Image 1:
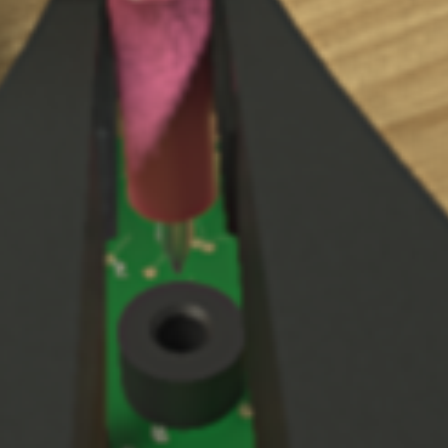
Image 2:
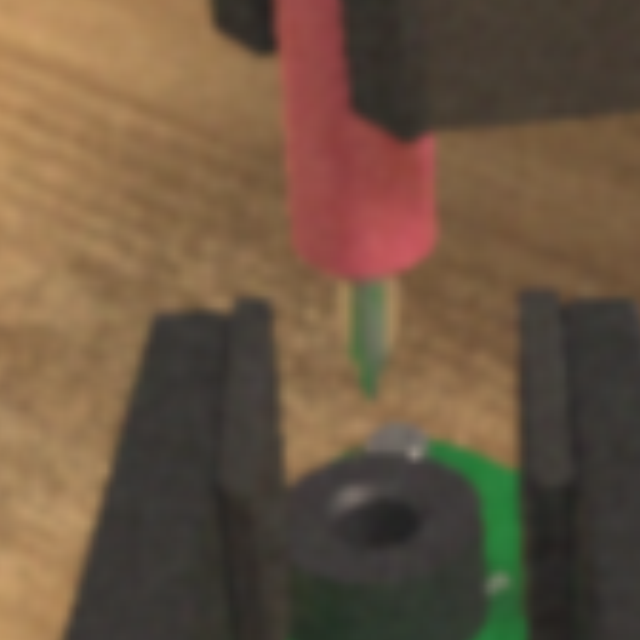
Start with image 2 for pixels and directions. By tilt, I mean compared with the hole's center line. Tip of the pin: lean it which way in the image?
Right
